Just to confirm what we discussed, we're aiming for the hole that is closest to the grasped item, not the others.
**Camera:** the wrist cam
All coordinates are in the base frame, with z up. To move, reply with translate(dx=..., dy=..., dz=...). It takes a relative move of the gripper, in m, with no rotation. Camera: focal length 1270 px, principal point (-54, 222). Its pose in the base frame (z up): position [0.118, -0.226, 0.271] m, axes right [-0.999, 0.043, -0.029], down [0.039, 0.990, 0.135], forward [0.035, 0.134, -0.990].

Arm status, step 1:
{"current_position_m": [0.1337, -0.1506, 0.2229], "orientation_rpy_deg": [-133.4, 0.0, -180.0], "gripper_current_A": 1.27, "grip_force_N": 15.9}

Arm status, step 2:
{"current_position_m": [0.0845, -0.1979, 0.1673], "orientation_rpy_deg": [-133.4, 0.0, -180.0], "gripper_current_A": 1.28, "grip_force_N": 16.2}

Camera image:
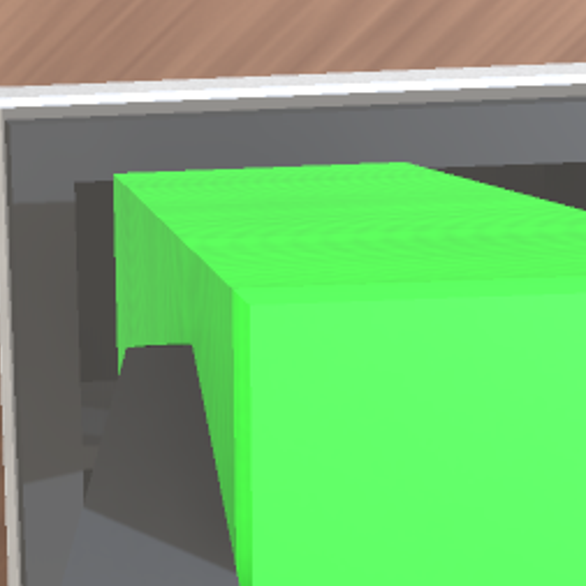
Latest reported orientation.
[-133.4, 0.0, -180.0]
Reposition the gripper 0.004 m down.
translate(dx=0.0000, dy=0.0000, dz=-0.0040)
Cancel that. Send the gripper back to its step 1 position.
translate(dx=0.0492, dy=0.0473, dz=0.0556)
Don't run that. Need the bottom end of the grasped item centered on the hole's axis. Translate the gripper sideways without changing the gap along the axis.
translate(dx=0.0030, dy=0.0033, dz=0.0000)
